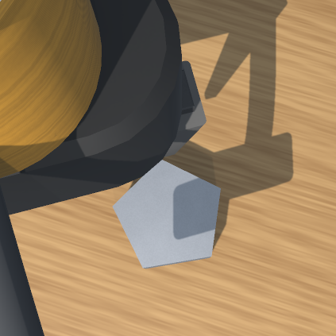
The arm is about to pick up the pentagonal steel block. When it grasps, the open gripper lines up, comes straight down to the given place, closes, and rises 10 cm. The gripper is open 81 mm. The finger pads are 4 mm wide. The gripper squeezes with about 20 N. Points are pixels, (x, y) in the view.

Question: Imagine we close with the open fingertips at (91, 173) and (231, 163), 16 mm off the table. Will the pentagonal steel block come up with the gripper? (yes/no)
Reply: no
